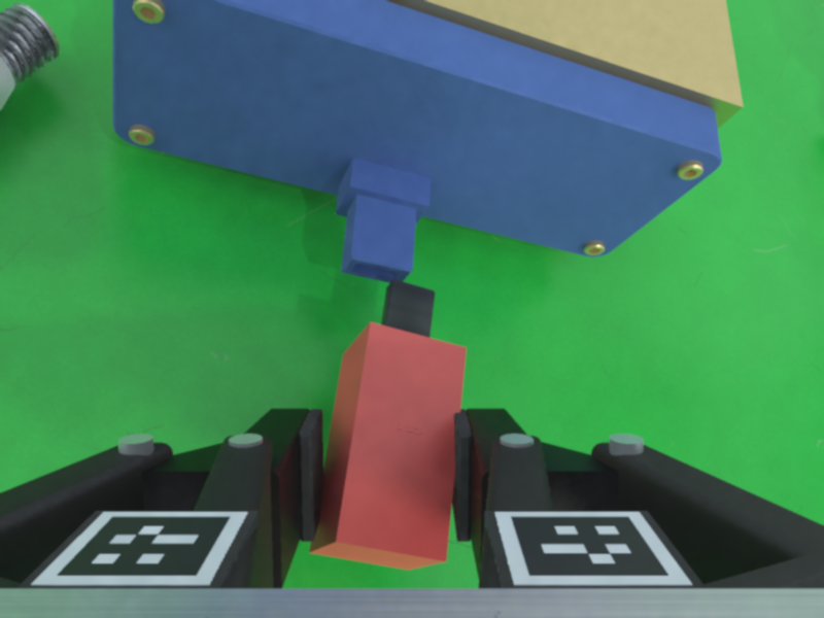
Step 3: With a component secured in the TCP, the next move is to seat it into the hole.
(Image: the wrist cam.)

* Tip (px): (411, 288)
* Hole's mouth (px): (376, 272)
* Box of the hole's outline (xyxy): [350, 262, 402, 281]
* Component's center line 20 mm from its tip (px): (397, 385)
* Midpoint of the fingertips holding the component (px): (388, 457)
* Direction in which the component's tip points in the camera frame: [0.12, -0.89, 0.44]
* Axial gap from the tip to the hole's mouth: 3 mm
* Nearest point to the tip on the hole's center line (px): (375, 285)
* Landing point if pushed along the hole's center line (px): (411, 274)
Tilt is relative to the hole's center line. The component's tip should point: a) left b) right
a
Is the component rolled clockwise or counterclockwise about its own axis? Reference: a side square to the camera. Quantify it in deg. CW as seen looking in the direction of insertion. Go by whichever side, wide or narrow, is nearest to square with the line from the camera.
Clockwise, 17°
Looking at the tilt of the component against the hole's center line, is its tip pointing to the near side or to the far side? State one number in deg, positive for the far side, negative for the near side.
+1
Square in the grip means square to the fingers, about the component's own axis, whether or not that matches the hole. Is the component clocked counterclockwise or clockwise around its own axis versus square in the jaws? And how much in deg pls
Clockwise, 21°
